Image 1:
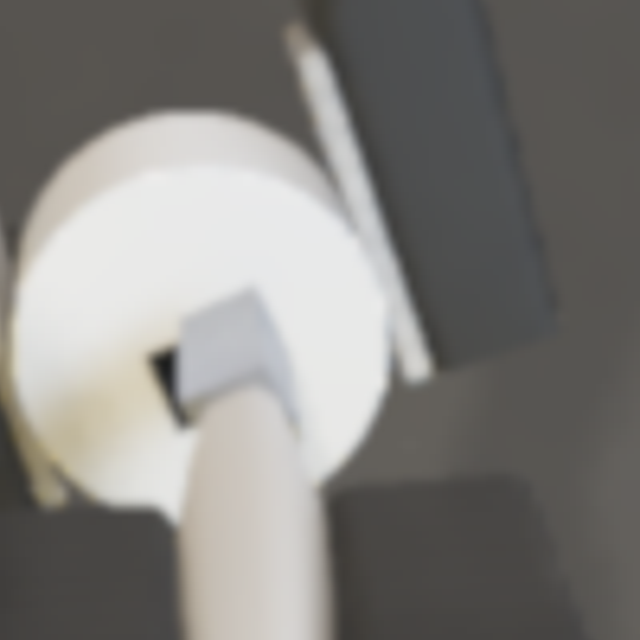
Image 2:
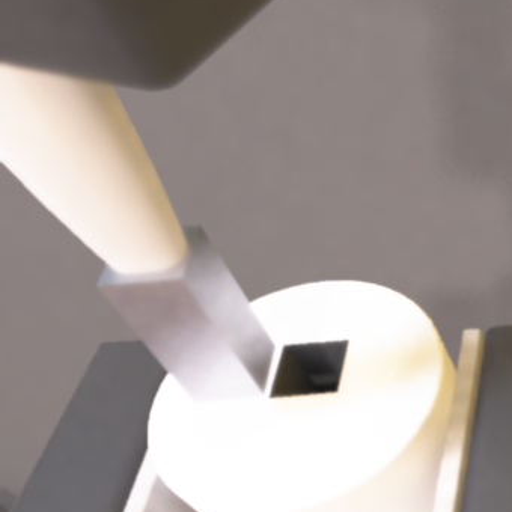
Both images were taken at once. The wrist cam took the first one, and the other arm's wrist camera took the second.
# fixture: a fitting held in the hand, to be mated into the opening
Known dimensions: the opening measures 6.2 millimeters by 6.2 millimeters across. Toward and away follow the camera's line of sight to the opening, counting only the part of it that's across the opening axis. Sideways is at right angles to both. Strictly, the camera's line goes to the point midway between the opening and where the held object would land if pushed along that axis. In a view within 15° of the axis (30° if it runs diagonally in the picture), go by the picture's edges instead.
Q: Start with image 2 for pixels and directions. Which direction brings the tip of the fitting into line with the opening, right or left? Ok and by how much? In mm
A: 4.9 mm right
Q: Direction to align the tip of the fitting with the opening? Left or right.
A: right
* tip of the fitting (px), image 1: [235, 333]
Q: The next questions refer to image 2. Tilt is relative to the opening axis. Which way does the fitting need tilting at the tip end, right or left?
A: Right
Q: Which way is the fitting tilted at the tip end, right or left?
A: Left
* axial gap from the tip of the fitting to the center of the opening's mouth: 4.2 mm
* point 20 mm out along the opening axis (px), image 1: [220, 495]
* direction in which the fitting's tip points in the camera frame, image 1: [-0.01, -0.30, 0.95]
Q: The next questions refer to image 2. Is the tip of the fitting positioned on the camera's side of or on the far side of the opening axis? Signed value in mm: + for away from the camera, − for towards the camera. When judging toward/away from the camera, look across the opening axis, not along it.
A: -0.6
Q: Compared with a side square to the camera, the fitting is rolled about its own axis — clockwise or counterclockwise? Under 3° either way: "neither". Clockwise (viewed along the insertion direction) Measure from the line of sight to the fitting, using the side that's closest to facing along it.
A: clockwise
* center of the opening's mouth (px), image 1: [202, 378]
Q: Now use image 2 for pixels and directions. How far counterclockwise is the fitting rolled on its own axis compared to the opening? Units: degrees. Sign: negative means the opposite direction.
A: 3
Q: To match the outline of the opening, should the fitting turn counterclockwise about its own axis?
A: no
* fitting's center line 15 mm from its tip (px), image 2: [143, 244]
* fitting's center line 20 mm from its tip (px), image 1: [245, 464]
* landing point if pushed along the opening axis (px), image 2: [261, 403]
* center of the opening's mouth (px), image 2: [310, 368]
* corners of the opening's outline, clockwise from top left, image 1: [142, 355], [228, 320], [262, 400], [178, 434]
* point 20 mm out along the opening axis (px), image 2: [188, 202]
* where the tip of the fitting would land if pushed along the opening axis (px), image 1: [231, 313]
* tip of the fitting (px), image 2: [237, 375]
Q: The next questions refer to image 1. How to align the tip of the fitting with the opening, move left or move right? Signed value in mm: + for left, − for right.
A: 2.6
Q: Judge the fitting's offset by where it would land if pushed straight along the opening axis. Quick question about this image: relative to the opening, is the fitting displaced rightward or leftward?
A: It's displaced rightward.
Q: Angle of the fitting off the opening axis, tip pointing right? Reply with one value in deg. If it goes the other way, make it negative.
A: 3
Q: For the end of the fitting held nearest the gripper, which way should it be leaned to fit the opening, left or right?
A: right
